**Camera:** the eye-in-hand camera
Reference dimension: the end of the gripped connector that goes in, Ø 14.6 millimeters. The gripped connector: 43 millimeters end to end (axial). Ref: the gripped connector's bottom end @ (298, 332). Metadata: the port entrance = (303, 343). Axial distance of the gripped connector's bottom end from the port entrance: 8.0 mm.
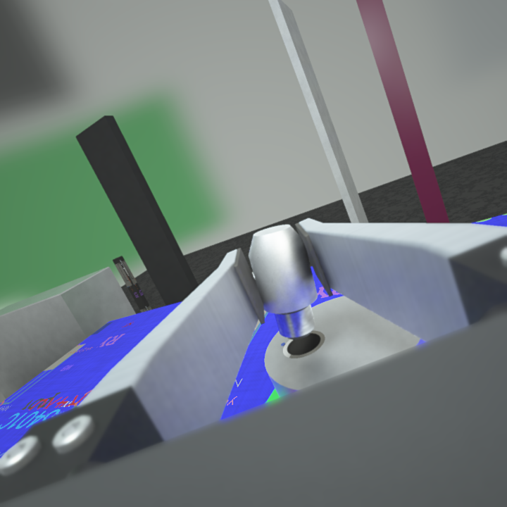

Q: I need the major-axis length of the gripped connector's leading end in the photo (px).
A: 26 px
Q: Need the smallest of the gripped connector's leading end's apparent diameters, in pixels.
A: 12 px
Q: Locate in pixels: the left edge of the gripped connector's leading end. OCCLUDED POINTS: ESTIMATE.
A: (286, 336)
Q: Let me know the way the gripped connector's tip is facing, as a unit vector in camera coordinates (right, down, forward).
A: [0.26, 0.94, 0.21]
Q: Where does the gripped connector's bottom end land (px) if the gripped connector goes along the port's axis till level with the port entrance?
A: (305, 349)
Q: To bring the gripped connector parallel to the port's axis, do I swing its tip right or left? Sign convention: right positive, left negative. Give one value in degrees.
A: 9
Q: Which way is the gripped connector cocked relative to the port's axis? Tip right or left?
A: left
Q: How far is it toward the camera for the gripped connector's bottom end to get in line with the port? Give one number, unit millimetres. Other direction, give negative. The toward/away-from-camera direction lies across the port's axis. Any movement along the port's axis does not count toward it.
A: -4.7
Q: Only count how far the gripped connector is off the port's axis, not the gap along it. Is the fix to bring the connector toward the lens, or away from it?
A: Away from the lens, 4.7 mm.
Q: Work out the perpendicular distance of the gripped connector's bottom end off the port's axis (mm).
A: 4.7 mm
